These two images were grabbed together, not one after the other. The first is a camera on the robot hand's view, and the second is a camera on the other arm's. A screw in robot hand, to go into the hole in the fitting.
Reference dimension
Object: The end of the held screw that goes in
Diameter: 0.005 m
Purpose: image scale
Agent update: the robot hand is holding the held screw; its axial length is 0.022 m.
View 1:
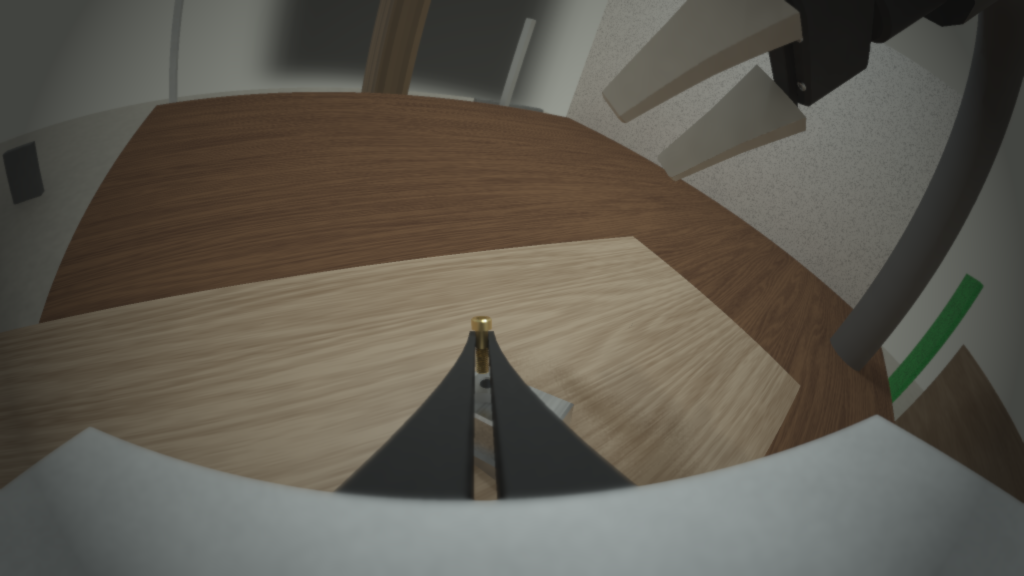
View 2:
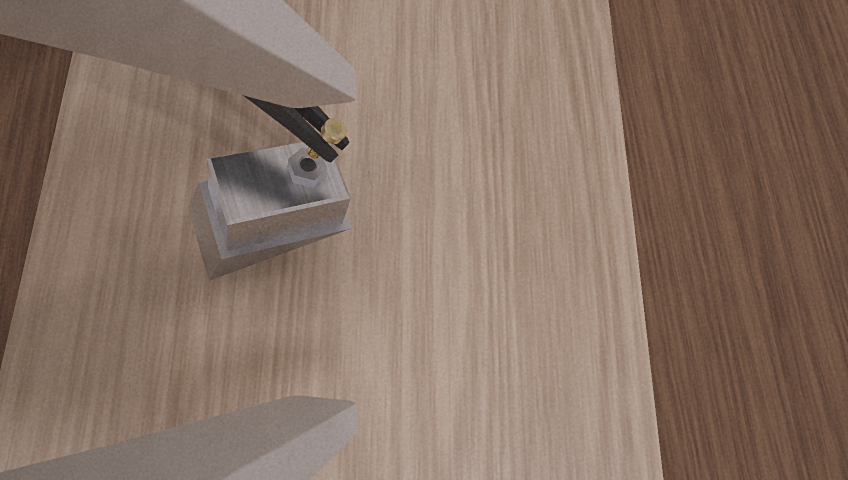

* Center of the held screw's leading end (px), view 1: x=482, y=371
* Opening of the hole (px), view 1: x=486, y=382
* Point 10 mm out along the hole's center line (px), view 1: x=486, y=363
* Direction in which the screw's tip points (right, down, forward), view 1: [0.00, 0.99, 0.17]
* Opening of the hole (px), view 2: x=308, y=163
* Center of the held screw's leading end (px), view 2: x=312, y=152
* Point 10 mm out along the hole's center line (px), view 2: x=311, y=148
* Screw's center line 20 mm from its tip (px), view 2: x=334, y=130
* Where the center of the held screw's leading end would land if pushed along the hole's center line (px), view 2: x=311, y=161
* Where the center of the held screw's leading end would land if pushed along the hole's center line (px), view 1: x=482, y=382
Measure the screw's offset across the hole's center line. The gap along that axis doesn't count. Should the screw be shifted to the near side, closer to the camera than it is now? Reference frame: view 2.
Yes
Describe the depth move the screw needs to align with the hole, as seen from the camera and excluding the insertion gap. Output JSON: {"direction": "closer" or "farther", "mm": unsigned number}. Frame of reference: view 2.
{"direction": "closer", "mm": 1.4}
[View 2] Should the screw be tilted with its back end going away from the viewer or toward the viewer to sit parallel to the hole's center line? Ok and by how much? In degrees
Away, 7.3 degrees
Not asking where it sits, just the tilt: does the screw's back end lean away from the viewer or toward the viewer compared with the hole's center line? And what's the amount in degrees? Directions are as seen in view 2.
Toward, 7.3 degrees
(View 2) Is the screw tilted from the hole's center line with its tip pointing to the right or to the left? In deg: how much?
Left, 15.6 degrees
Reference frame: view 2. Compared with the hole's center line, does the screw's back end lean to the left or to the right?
Right
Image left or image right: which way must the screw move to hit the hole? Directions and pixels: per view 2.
Image left
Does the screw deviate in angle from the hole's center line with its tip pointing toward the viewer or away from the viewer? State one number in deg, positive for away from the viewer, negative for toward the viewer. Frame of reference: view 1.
-17.1
